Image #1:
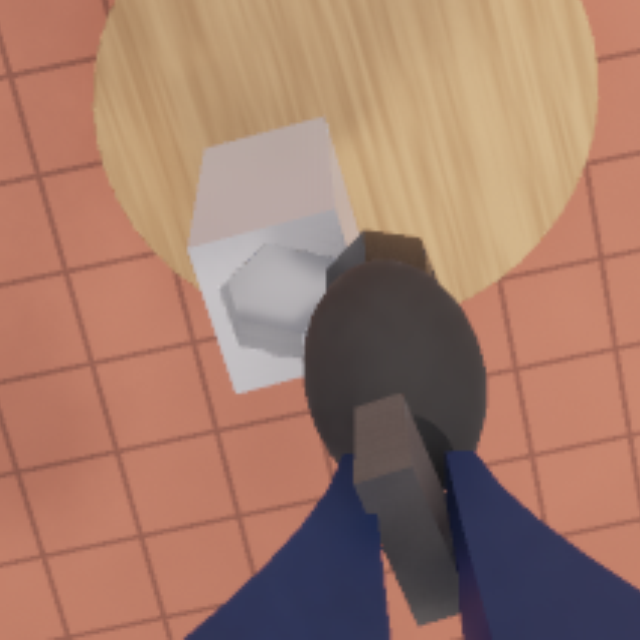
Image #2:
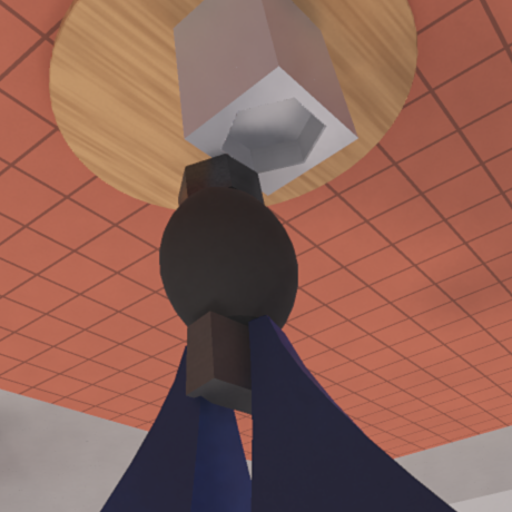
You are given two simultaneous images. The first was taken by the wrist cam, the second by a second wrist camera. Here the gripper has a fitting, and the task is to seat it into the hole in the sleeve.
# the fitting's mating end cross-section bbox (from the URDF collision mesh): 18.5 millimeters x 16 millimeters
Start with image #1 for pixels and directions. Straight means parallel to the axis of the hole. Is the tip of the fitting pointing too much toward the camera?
Yes
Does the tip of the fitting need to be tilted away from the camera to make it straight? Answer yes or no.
yes
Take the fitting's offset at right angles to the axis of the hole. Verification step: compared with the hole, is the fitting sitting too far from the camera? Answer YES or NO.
NO
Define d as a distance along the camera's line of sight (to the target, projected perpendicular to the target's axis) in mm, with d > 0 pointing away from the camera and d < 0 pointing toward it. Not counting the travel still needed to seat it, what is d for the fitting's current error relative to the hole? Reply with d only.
-3.6
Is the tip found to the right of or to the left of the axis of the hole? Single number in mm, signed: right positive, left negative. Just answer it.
16.0
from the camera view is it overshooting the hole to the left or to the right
to the right
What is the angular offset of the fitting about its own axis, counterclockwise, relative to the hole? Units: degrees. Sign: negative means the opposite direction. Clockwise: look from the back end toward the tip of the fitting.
5
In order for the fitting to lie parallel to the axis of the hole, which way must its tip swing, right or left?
Left
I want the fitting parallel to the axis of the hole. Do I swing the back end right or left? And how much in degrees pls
Right, 2°
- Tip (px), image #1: [382, 274]
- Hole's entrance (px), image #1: [284, 303]
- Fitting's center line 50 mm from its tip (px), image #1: [414, 542]
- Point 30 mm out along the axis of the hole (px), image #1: [286, 433]
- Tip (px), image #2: [216, 183]
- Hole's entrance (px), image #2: [272, 138]
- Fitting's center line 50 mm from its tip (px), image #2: [248, 397]
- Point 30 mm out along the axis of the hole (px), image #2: [300, 259]
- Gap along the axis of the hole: 0.7 mm
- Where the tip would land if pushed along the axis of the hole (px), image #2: [216, 180]
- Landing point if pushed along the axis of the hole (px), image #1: [382, 272]
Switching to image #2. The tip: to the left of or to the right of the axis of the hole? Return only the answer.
Left
